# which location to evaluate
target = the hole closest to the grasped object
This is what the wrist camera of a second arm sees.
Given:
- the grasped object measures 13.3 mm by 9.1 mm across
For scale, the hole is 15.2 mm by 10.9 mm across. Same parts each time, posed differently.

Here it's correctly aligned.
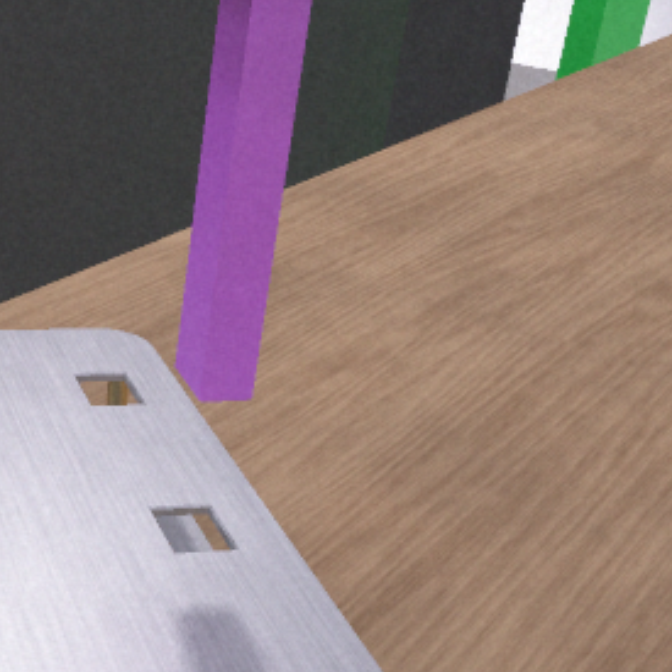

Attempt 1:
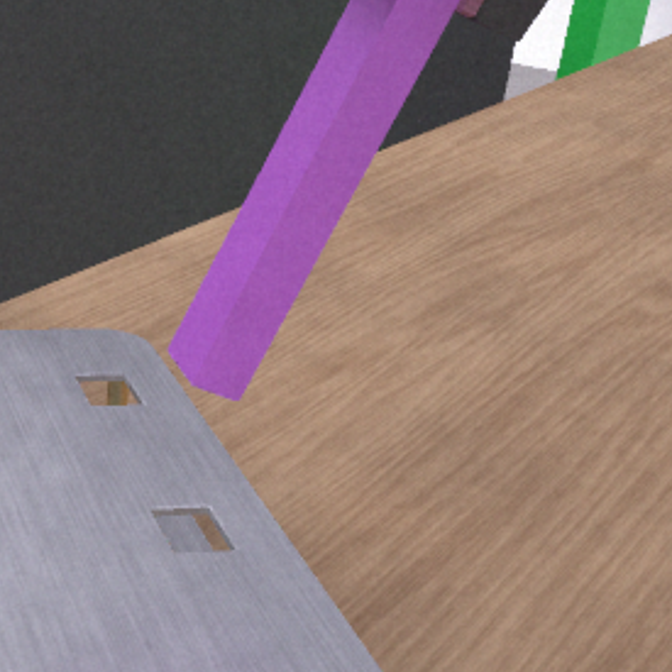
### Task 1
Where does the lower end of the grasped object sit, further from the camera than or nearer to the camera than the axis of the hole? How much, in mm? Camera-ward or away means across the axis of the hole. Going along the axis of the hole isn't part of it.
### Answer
nearer, 4 mm

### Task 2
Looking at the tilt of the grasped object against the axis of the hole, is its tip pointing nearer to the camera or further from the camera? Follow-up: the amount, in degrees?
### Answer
nearer, 8°

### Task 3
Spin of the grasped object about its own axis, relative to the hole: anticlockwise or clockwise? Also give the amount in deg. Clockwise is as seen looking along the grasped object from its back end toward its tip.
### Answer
0°
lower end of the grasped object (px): [201, 377]

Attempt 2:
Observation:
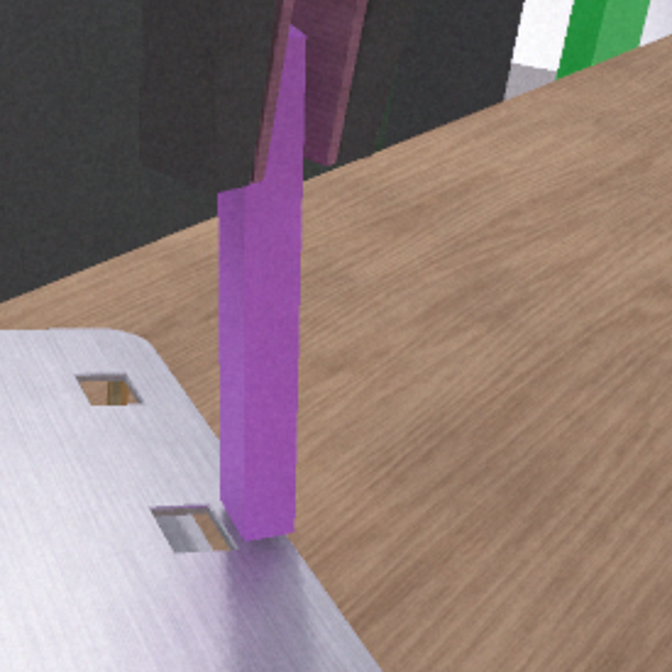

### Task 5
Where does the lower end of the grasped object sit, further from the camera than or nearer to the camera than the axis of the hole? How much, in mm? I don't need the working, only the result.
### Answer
further, 5 mm

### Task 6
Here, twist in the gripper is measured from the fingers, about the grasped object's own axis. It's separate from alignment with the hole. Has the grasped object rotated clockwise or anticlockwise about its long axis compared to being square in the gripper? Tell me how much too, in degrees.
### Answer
clockwise, 28°

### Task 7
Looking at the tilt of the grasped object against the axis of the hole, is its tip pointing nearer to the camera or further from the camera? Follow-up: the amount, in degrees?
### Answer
further, 6°

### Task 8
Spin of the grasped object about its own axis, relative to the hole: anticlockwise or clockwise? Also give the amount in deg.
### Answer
clockwise, 1°
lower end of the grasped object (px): [256, 518]

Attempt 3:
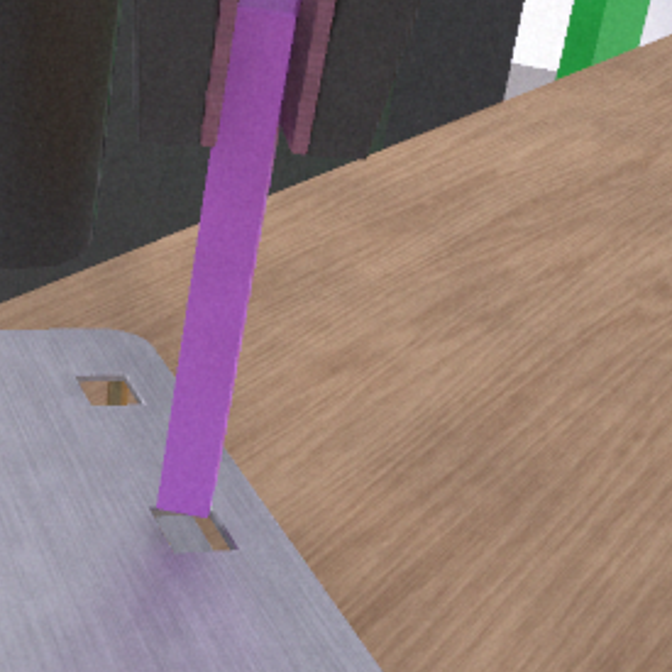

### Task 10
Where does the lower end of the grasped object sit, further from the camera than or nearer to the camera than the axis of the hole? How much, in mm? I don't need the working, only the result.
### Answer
further, 5 mm

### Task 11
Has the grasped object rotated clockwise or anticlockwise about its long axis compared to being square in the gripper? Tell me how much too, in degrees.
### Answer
clockwise, 13°

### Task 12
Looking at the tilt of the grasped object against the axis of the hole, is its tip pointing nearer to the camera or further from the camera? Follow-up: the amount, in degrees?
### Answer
further, 5°

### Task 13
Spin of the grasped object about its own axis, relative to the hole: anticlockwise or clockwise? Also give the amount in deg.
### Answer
clockwise, 25°
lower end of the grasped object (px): [187, 495]

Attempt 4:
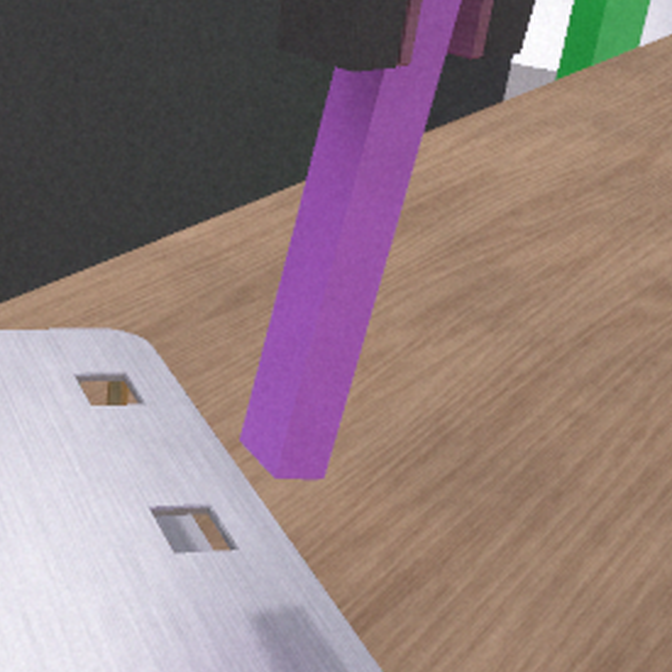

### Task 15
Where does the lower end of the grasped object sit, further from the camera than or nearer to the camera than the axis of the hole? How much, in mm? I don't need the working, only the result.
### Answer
nearer, 7 mm

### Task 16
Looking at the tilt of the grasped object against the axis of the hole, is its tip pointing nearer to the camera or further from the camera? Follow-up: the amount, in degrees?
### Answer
nearer, 3°

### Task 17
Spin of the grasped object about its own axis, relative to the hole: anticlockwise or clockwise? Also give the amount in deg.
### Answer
anticlockwise, 5°
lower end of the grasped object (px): [280, 462]

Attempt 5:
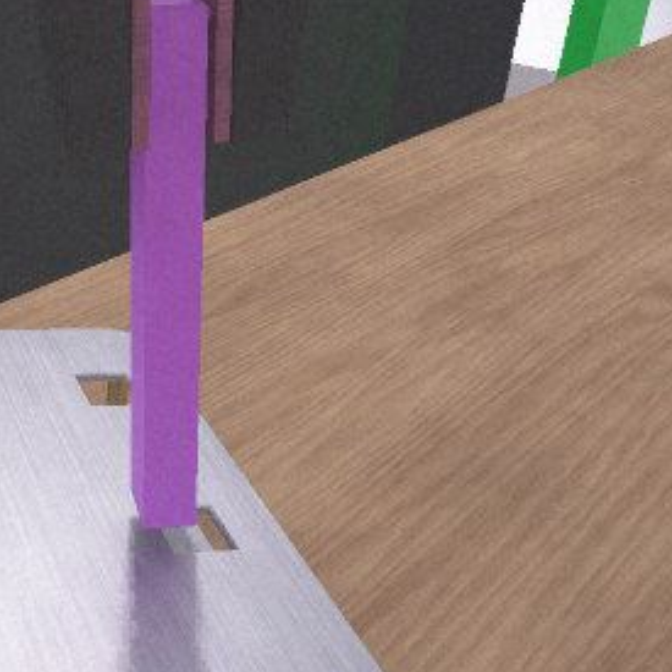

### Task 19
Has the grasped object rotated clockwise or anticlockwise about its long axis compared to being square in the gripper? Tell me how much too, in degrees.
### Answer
clockwise, 4°

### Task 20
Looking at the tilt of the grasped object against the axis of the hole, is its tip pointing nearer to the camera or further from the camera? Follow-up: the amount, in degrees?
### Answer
further, 2°

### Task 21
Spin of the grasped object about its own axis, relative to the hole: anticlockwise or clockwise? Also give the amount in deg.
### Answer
clockwise, 7°
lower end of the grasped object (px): [162, 510]

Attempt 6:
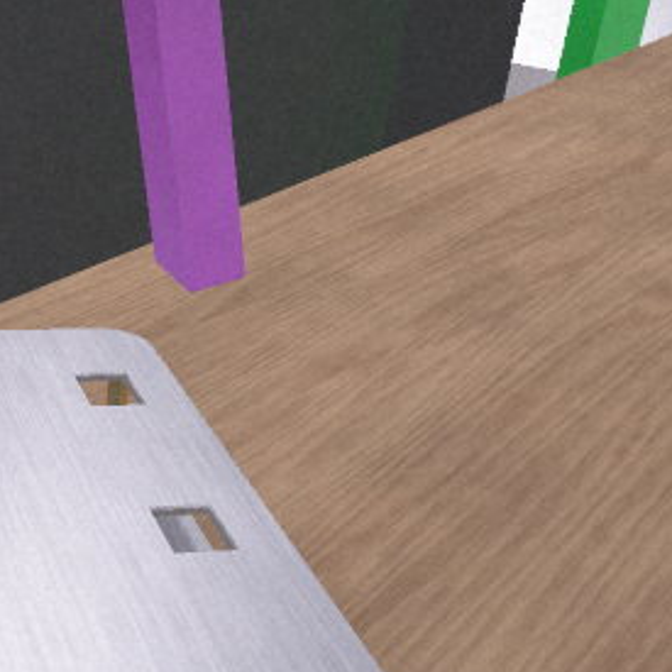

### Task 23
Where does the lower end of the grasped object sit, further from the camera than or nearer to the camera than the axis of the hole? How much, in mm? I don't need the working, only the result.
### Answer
nearer, 14 mm

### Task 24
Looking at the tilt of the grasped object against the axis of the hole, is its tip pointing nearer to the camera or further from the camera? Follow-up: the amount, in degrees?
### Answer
further, 5°

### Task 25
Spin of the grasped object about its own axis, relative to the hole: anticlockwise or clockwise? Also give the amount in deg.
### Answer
anticlockwise, 5°
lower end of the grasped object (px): [199, 271]

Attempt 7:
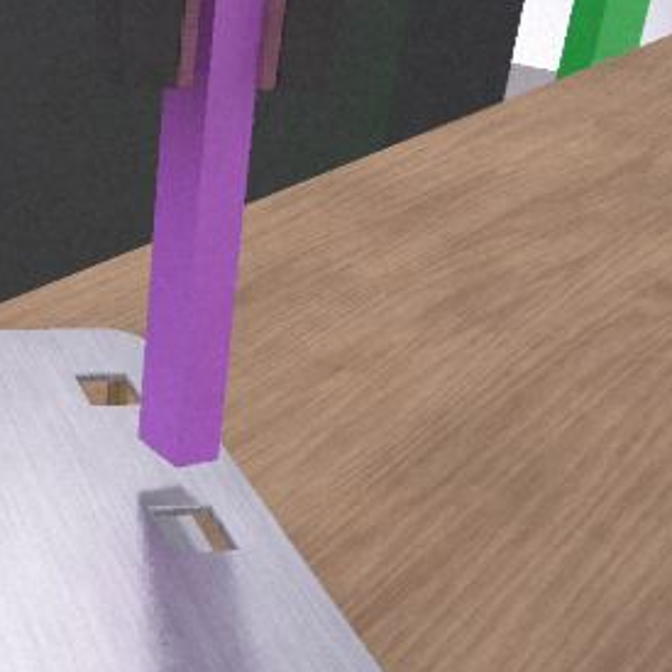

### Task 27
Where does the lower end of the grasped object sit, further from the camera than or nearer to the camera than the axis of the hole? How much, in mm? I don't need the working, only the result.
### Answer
further, 15 mm

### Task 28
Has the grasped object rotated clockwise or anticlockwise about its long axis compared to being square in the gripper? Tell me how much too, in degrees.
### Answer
anticlockwise, 14°

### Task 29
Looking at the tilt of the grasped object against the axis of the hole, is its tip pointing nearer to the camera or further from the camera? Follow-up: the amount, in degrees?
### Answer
nearer, 2°

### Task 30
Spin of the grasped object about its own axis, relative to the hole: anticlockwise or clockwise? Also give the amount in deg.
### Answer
anticlockwise, 14°
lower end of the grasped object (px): [177, 451]
